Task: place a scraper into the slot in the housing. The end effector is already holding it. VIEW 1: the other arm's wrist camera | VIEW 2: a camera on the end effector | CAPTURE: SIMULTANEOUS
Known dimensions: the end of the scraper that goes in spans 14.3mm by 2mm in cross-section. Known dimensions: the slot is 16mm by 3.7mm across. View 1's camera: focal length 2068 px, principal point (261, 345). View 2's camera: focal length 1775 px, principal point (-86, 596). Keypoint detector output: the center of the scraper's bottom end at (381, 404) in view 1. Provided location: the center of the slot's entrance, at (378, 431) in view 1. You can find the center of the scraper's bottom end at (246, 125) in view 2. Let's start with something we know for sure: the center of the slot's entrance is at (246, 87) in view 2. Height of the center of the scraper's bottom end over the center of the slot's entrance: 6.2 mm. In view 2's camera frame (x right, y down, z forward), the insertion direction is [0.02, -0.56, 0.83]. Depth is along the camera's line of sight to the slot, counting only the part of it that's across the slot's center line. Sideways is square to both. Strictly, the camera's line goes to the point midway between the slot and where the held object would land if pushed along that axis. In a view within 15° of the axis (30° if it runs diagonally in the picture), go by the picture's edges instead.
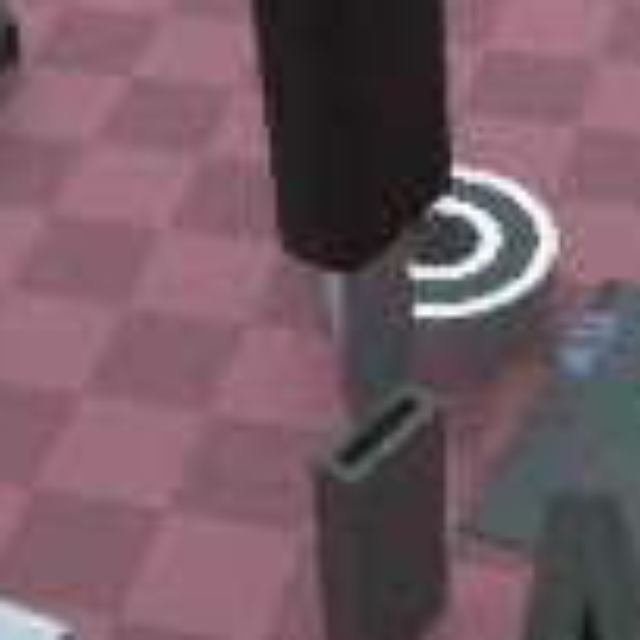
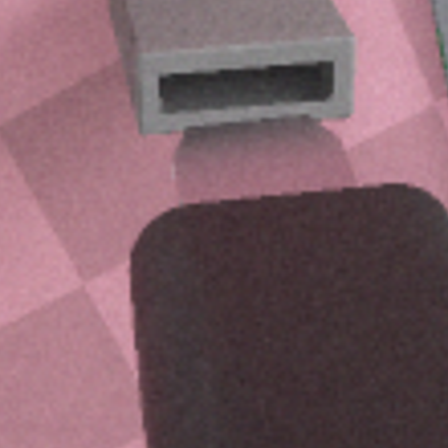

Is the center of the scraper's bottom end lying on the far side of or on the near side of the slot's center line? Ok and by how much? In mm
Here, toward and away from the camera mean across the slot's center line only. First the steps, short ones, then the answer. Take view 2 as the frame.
View 2: leading end at (246, 125), slot at (246, 87)
View 1: leading end at (381, 404), slot at (378, 431)
Let g be the gap along the axis, d the offset away from view 2's camera, and s the offset to the right in view 2
s ≈ -1.2 mm
In view 2 it looks 3.1 mm out along the axis: 0.34 g + 0.94 d + 0.01 s = 3.1
In view 1 it looks 3.5 mm out along the axis: 0.72 g - 0.23 d + 0.65 s = 3.5
Solving: g = 6.3 mm, d = 1.0 mm
So: far side, 1.0 mm
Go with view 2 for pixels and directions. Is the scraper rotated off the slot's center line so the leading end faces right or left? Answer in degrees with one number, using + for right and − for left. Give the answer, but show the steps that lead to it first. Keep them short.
Leading end at (246, 125)
50 mm back along its center line: (318, 380)
If it were straight, that would be at (346, 378)
The difference has a component of 26.6 px left
At about 15.39 px/mm, that's 26.6 / 15.39 = 1.7 mm
Its rear end leans asin(1.7 / 50) = 2° that way, so its leading end points right
So: +2
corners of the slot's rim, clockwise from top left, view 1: (330, 458), (404, 393), (425, 404), (351, 470)
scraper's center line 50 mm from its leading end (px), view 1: (357, 99)
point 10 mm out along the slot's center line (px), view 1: (375, 376)
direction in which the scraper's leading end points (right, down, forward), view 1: [0.09, 0.73, 0.68]
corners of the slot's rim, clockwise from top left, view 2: (159, 75), (334, 60), (332, 100), (160, 114)
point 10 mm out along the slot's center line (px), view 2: (261, 124)
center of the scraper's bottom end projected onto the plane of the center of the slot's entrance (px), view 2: (237, 103)
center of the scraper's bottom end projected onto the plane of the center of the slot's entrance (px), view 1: (382, 438)
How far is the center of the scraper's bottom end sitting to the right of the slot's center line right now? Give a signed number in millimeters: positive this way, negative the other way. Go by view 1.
+0.6
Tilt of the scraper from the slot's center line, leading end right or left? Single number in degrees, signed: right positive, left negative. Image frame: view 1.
+1
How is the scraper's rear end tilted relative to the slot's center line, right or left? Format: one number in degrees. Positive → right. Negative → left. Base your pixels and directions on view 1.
-1
